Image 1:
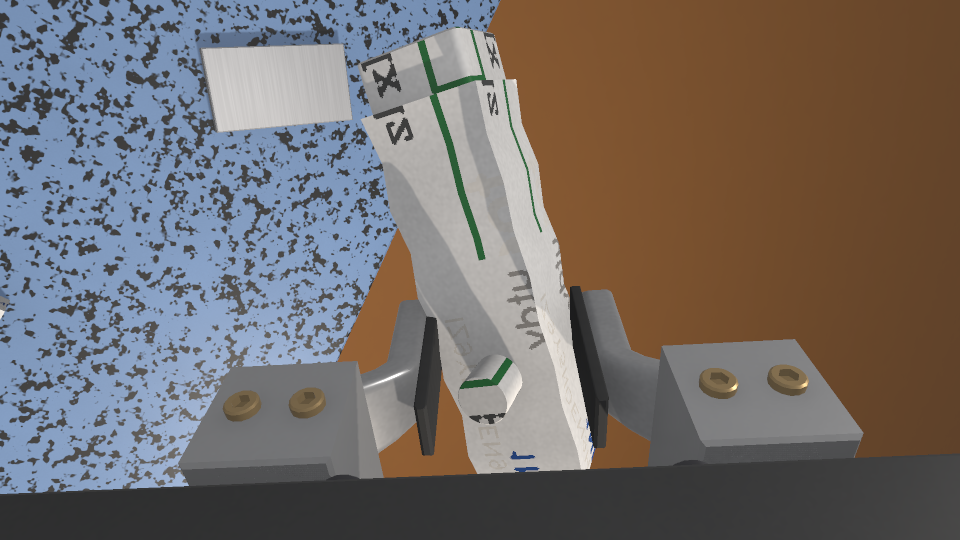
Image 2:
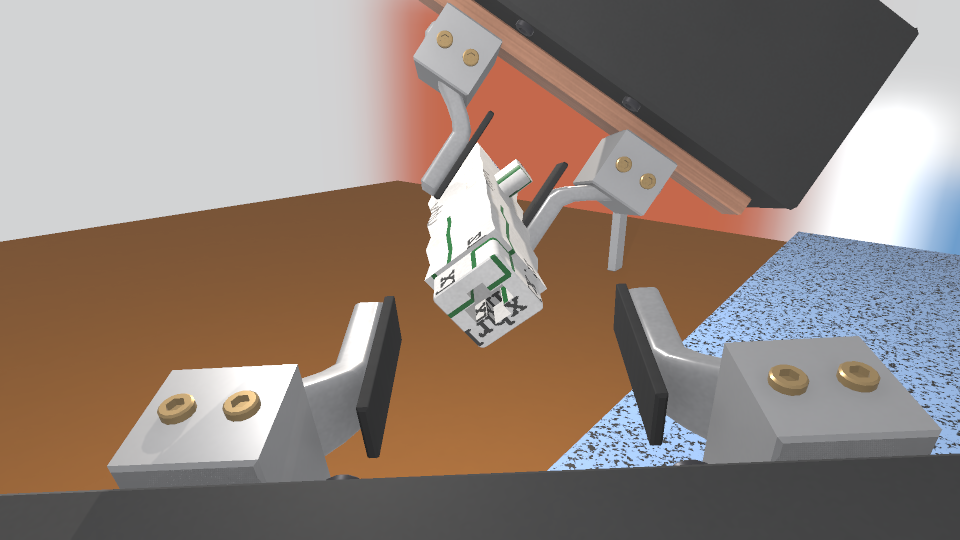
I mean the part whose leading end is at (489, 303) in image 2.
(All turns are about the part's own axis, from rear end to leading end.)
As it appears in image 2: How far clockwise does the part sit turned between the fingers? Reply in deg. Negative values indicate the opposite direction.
+19
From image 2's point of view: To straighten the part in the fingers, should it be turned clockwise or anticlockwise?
anticlockwise
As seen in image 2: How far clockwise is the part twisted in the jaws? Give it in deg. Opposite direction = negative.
+19
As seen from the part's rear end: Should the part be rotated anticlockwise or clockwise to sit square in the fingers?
clockwise
